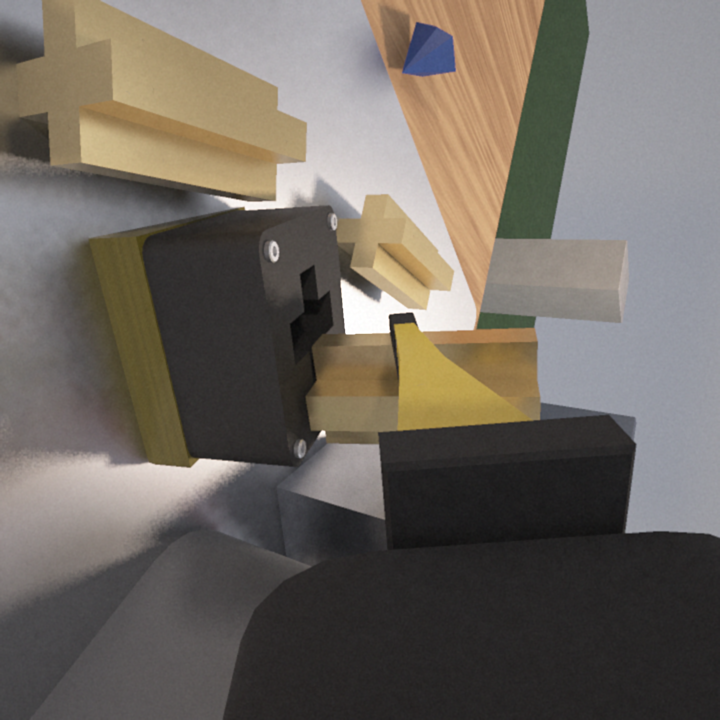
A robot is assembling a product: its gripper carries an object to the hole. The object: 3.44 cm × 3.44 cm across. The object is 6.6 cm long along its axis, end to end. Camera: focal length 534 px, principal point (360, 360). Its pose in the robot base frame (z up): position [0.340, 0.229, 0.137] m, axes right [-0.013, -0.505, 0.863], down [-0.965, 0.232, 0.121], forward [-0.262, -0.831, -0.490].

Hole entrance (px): (314, 324)
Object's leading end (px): (324, 389)
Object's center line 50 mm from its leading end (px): (479, 388)
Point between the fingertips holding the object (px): (404, 378)
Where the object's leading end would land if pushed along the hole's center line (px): (321, 389)
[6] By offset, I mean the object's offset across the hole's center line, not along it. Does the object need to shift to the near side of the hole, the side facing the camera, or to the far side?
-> near
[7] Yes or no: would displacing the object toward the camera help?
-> Yes
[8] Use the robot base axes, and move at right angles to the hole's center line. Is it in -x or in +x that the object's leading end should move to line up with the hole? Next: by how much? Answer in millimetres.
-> +x, 22 mm
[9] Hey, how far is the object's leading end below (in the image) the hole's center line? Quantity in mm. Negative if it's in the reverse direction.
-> 21
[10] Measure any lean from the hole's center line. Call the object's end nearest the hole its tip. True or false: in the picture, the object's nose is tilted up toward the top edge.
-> False
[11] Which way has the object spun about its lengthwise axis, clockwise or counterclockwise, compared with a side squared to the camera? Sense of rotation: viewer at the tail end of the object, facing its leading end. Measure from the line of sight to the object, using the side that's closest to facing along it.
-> Counterclockwise
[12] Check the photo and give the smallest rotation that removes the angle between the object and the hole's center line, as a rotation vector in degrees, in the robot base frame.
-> [-2, -2, 0]
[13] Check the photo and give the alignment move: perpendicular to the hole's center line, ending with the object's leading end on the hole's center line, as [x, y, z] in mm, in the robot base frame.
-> [22.2, 2.9, -0.1]
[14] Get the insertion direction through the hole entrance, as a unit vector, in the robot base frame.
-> [-0.03, 0.25, -0.97]
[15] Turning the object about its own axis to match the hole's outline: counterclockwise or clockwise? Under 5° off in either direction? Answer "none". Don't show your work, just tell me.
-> none
